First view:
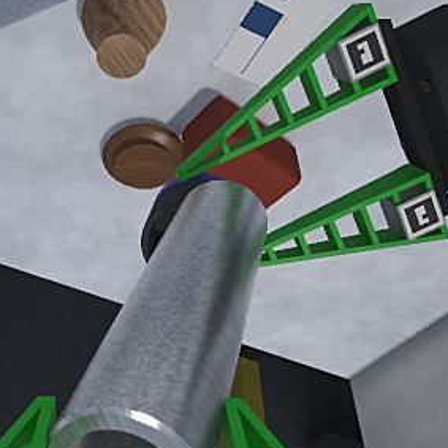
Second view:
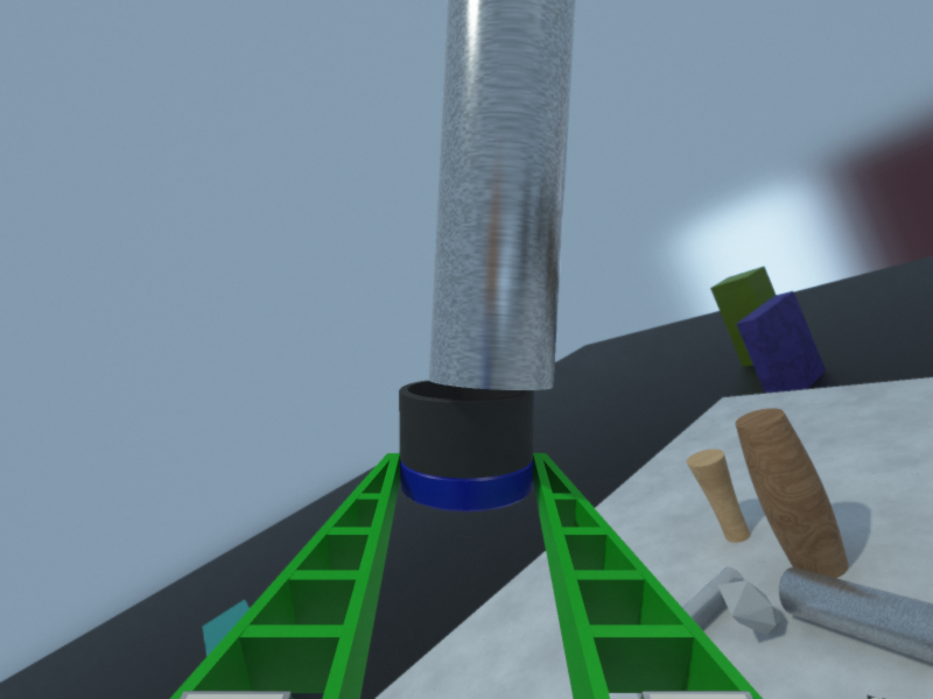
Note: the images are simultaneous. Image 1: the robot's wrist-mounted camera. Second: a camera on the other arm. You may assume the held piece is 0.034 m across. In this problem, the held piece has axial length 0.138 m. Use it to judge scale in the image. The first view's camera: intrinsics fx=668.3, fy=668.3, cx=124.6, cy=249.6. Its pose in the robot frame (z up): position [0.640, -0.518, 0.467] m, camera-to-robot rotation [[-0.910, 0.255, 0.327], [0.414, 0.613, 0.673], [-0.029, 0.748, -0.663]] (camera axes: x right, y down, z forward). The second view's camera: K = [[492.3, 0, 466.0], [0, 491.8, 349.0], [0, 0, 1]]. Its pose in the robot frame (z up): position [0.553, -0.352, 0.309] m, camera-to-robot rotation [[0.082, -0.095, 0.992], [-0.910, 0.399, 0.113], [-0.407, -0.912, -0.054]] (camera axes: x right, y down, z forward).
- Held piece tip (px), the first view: (222, 222)
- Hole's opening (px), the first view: (191, 246)
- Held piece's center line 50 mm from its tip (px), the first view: (198, 282)
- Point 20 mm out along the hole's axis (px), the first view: (186, 269)
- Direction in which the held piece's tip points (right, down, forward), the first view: [0.27, -0.41, 0.87]
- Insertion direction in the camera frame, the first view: [0.20, -0.43, 0.88]
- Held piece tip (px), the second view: (490, 382)
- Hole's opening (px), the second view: (466, 388)
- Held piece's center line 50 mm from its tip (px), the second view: (500, 198)
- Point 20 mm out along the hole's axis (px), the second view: (466, 322)
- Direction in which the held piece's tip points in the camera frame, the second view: [-0.05, 1.00, 0.03]
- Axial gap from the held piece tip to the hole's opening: 4.3 mm
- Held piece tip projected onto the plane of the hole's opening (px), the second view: (490, 398)
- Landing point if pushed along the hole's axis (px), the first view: (222, 218)
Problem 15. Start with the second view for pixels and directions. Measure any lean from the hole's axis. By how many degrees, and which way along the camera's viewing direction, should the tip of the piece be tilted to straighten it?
3.7° away from the camera
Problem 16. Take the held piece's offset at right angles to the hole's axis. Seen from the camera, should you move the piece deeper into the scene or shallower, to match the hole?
Deeper
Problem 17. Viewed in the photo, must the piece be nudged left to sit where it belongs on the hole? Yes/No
Yes
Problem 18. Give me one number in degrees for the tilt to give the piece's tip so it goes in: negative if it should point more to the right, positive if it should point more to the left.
-2.9°
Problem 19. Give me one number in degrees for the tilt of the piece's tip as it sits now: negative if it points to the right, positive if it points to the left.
+2.9°
